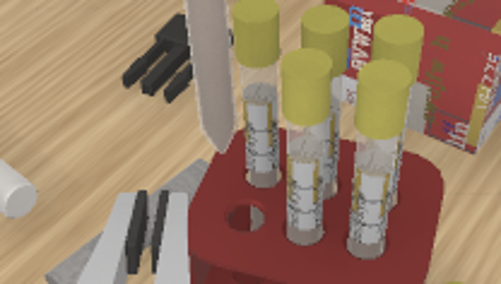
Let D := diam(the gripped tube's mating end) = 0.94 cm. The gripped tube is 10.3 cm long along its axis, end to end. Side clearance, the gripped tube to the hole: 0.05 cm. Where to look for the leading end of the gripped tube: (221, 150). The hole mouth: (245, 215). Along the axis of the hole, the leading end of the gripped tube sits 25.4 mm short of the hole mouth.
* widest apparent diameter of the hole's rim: 37 px
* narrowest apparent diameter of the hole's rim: 28 px
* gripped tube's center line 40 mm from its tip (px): (207, 19)
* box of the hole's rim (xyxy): [227, 201, 264, 229]
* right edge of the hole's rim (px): (264, 213)
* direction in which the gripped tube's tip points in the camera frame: [0.07, 0.68, 0.73]
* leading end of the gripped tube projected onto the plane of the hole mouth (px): (228, 213)

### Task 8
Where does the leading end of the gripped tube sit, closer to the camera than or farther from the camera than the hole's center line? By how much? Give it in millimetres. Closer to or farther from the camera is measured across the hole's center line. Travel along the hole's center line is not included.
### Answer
farther, 1 mm
